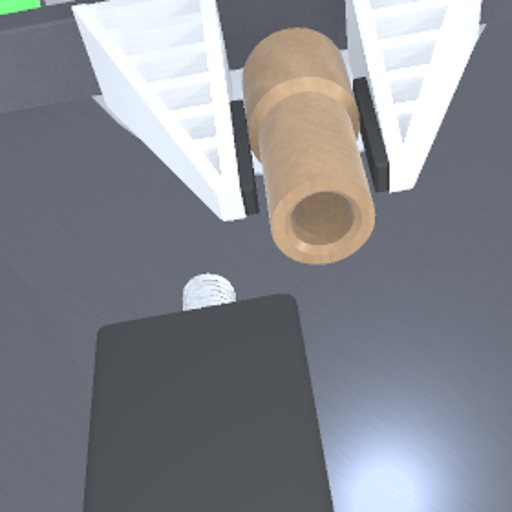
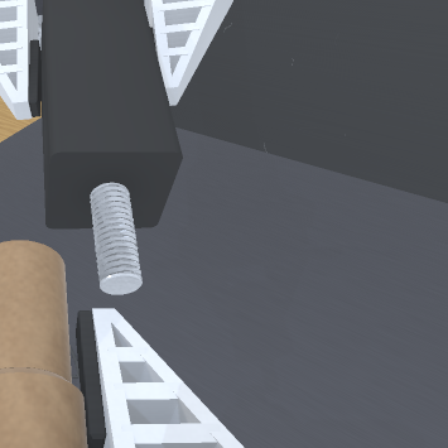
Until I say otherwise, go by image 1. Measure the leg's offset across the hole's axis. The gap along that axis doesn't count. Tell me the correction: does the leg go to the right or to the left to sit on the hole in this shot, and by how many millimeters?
To the right, 17.8 millimeters
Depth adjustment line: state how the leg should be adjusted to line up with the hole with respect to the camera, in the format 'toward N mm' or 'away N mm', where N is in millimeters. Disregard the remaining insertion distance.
toward 8.3 mm
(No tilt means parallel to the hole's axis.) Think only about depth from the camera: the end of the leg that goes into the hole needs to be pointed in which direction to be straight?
Toward the camera
